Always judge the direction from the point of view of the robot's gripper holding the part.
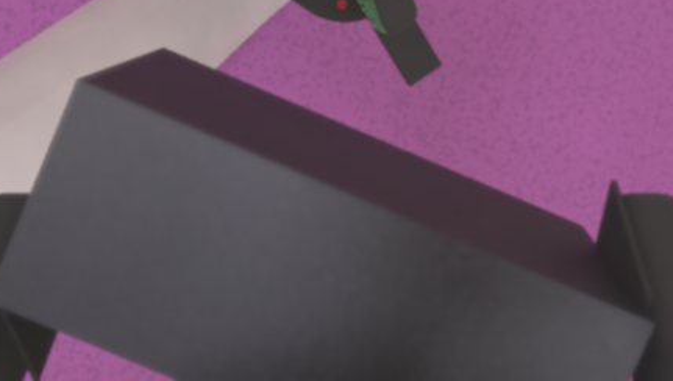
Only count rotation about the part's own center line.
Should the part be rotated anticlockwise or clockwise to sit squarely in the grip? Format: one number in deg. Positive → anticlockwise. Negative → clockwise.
23
